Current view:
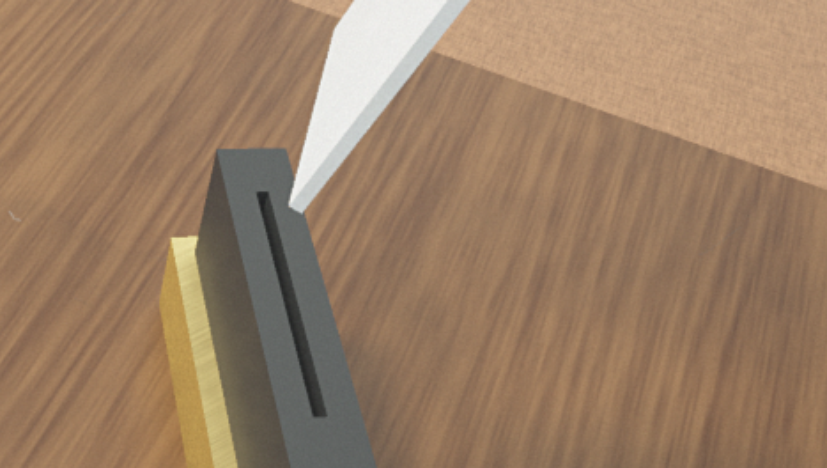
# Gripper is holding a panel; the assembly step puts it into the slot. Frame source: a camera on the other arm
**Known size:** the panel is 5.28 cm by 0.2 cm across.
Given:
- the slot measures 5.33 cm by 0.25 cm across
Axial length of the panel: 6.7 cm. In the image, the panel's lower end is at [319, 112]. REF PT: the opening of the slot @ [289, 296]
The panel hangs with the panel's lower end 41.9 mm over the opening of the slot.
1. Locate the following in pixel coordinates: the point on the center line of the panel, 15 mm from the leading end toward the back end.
[379, 29]
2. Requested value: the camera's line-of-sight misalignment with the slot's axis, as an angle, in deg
43°
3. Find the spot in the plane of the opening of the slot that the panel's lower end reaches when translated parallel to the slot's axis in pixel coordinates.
[262, 296]
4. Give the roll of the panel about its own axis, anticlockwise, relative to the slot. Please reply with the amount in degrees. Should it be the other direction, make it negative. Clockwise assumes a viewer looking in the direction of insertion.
-23
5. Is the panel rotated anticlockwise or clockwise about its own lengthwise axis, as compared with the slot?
Clockwise
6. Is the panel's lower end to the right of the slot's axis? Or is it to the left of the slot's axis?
Left
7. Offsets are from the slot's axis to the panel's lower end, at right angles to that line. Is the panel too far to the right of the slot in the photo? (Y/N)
N
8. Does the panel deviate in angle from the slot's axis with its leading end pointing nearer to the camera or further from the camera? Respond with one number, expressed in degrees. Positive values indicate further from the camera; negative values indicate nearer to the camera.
-10
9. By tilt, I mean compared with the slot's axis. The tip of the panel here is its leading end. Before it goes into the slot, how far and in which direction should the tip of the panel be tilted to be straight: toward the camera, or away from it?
10° away from the camera
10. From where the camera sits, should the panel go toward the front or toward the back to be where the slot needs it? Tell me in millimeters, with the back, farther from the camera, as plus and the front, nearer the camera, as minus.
+2.0 mm
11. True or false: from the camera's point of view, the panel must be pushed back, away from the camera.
True
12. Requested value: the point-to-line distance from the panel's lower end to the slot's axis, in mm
4.9 mm
